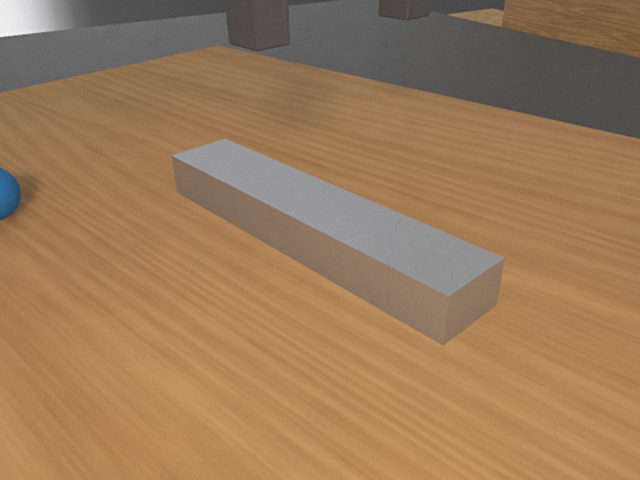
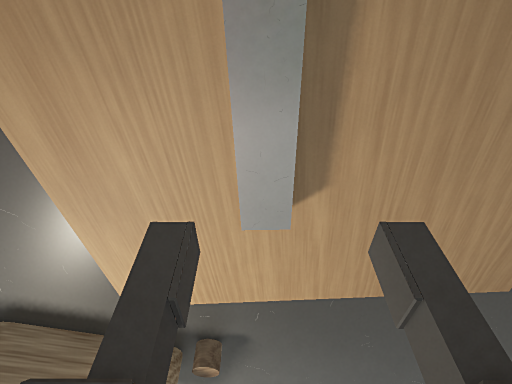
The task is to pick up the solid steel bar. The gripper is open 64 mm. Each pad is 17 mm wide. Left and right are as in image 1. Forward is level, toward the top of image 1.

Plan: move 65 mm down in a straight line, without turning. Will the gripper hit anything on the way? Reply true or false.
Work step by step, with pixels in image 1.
Path of the gripper's tip: (338, 29) to (338, 177)
Height above the table: 102 mm to 36 mm
Nothing is in the way.
Answer: false
